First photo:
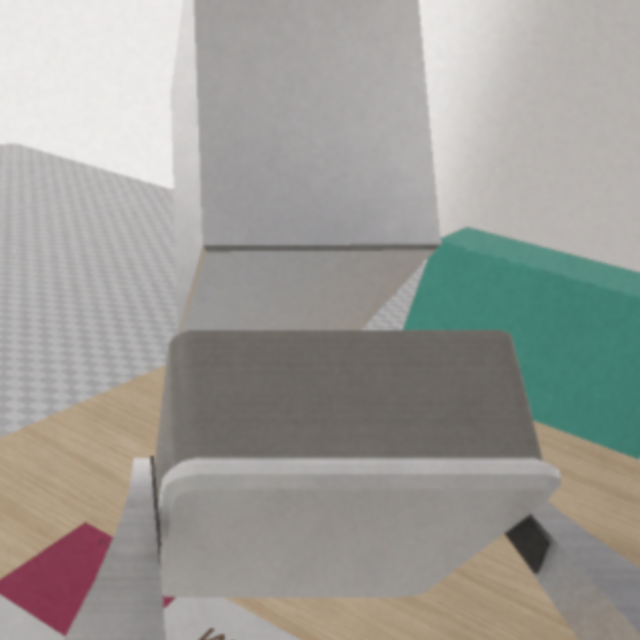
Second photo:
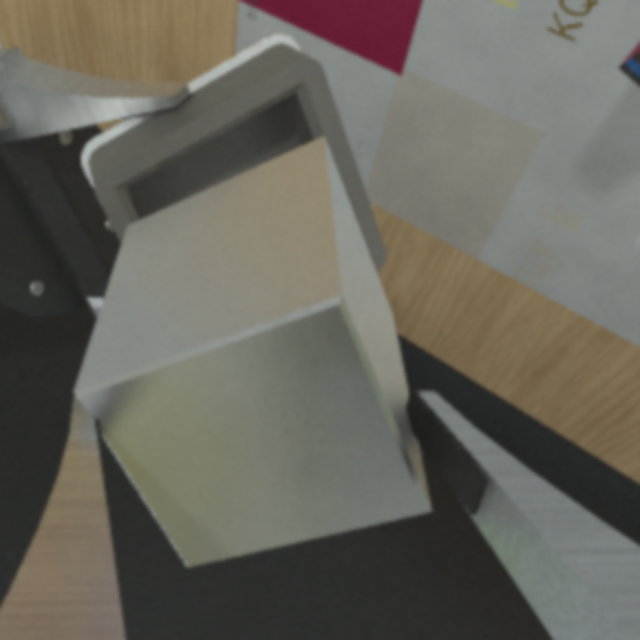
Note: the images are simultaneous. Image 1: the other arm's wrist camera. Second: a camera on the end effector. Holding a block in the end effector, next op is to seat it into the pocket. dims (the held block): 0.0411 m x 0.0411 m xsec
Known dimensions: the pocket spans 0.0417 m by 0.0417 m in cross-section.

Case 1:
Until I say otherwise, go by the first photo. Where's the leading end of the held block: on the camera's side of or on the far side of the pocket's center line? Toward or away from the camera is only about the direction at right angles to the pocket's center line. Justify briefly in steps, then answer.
The first photo: leading end at (292, 298), pocket at (304, 417)
The second photo: leading end at (260, 268), pocket at (244, 224)
Let g be the gap along the axis, d the offset away from the first photo's camera, and s the offset to the right in the first photo
s ≈ 0.2 mm
In the first photo it looks 23.6 mm out along the axis: 0.88 g - 0.48 d = 23.6
In the second photo it looks -2.3 mm across the axis (right is positive): 0.9 d - 0.43 s = -2.3
Solving: g = 25.5 mm, d = -2.5 mm
Answer: Camera's side
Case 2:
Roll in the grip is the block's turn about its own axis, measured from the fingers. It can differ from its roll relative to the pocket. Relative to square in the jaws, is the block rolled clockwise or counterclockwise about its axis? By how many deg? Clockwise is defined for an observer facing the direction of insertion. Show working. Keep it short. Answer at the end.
Across its leading end, its midline runs from (192, 299) to (391, 297)
Square in the fingers, that would run from (199, 318) to (397, 274)
So it's rolled about 31° counterclockwise
Answer: 31° counterclockwise
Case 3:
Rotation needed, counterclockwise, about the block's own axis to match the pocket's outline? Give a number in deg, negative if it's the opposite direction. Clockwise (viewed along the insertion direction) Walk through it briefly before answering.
Across its leading end, its midline runs from (192, 299) to (391, 297)
Matched to the pocket, that would run from (192, 299) to (391, 296)
So it's rolled about 1° counterclockwise
Answer: -1
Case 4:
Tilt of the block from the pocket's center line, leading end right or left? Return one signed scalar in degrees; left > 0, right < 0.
3
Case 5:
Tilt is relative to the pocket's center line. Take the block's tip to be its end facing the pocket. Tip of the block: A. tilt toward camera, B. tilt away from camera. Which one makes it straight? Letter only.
A
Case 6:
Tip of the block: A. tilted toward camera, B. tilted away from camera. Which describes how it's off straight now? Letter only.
B
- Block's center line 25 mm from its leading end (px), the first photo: (285, 181)
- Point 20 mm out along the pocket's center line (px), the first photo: (294, 328)
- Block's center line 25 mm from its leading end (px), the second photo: (257, 331)
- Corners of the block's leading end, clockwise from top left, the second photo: (133, 225), (321, 139), (387, 310), (211, 371)
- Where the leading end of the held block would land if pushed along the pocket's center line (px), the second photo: (234, 227)
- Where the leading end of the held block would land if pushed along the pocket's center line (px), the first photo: (305, 410)
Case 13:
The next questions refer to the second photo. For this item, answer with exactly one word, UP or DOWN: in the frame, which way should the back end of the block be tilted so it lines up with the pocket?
UP
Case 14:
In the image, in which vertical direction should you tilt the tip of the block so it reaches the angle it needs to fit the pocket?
Down
